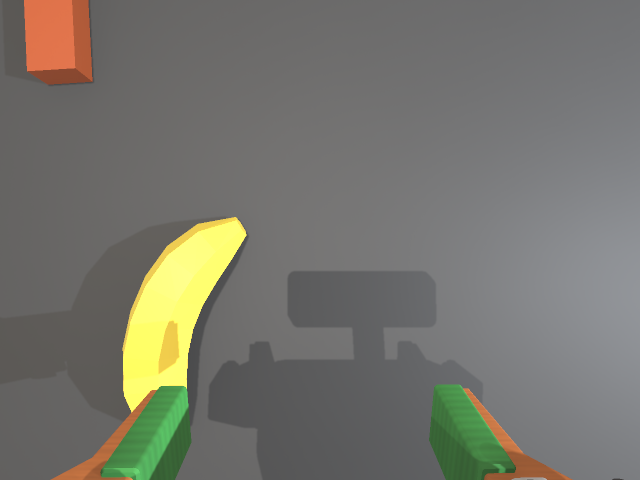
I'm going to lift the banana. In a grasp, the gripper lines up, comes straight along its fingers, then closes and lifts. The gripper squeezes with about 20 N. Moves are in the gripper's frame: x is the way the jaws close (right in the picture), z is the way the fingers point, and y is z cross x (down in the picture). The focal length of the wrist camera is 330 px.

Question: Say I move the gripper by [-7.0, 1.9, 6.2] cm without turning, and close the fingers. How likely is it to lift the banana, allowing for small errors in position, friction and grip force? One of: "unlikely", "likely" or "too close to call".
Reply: too close to call

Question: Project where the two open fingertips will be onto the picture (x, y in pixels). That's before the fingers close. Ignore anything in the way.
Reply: [85, 350] and [225, 349]

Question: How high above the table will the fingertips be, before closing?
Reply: 1.7 cm

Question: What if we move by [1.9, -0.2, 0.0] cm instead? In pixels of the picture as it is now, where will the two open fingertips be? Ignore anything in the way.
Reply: [264, 408] and [503, 406]

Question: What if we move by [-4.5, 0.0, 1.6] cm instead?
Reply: [56, 377] and [264, 376]

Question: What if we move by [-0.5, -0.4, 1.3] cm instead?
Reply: [188, 371] and [399, 370]

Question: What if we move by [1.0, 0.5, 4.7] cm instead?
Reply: [258, 339] and [413, 338]

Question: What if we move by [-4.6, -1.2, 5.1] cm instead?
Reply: [117, 294] and [274, 294]

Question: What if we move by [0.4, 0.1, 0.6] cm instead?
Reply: [214, 400] and [439, 399]

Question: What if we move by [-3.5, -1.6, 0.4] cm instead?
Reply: [53, 348] and [297, 348]
